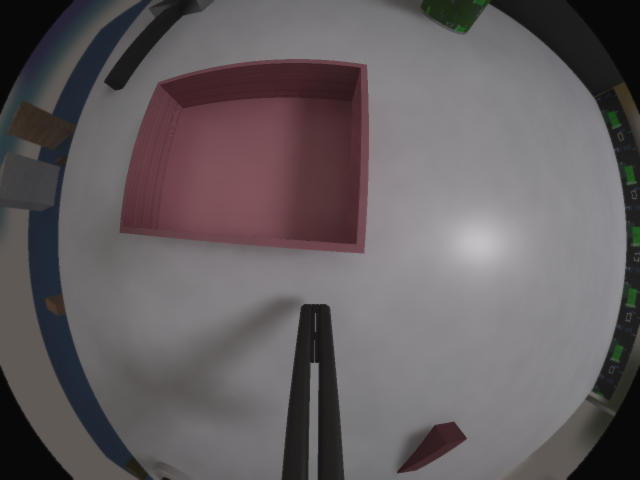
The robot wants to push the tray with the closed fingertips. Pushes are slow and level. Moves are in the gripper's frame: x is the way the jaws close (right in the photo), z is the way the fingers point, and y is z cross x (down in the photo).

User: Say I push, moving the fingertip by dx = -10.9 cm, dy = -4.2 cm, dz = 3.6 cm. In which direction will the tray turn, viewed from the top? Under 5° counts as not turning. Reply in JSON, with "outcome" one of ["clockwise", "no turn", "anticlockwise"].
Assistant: {"outcome": "clockwise"}

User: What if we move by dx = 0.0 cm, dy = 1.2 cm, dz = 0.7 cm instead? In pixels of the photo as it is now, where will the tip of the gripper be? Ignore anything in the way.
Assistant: (315, 306)
